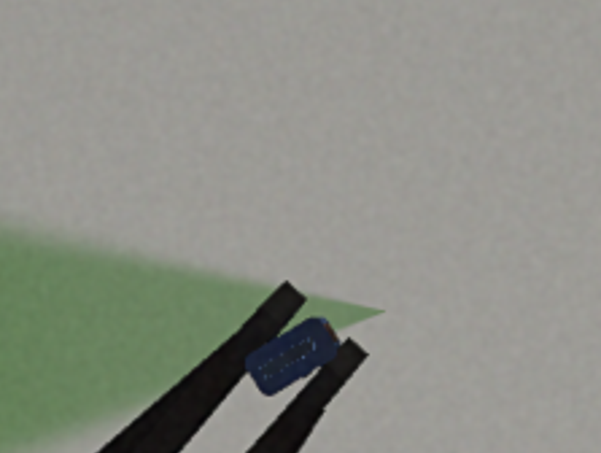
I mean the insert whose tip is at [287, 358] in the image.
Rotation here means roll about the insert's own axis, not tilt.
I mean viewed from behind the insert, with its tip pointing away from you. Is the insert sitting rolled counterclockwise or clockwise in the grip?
Counterclockwise
